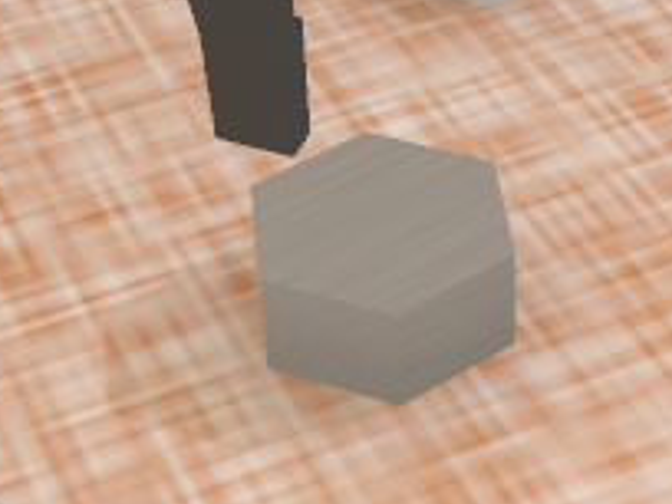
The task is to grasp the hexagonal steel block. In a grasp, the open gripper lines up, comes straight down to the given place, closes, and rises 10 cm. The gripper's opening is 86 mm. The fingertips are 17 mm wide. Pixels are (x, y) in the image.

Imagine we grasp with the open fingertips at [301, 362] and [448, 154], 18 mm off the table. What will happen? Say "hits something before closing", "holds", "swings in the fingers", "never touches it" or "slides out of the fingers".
holds
